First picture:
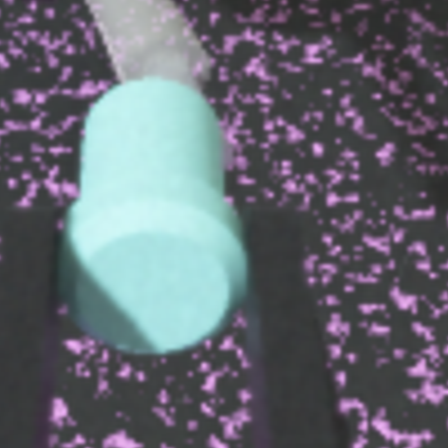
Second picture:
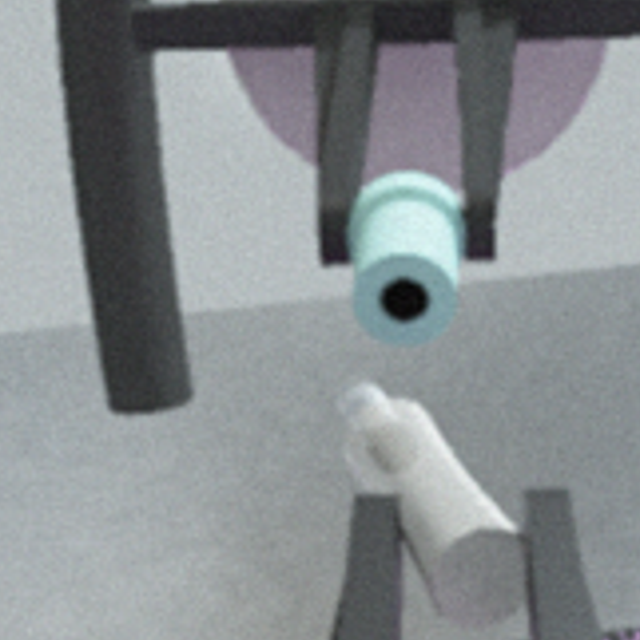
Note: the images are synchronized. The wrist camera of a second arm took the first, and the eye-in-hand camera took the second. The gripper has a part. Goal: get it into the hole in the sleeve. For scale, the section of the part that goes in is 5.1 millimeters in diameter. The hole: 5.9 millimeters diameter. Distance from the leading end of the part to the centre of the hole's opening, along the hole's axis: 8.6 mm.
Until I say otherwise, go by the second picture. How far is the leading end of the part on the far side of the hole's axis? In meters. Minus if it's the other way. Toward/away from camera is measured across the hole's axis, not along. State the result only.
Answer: +0.0089
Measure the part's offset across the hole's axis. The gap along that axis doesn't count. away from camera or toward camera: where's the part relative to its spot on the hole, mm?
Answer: away from camera, 8.9 mm
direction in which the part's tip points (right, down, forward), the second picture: [-0.32, -0.34, 0.89]
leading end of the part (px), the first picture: (211, 160)
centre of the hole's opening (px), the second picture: (404, 300)
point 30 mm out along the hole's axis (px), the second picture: (399, 428)
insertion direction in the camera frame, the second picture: [-0.02, -0.50, 0.87]
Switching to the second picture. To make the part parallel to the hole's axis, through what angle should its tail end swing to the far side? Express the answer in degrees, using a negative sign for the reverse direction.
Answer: +11
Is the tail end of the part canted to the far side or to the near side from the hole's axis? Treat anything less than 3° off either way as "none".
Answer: near side
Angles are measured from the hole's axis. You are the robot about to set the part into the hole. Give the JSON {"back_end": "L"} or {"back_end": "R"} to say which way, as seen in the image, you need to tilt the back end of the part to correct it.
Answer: {"back_end": "L"}
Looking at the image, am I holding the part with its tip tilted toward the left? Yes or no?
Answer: Yes
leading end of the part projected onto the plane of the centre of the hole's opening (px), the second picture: (359, 359)
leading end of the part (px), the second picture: (355, 394)
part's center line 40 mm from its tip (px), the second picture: (459, 541)
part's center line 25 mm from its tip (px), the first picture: (140, 24)
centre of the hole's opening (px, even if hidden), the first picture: (152, 137)
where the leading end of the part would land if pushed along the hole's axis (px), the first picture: (214, 208)
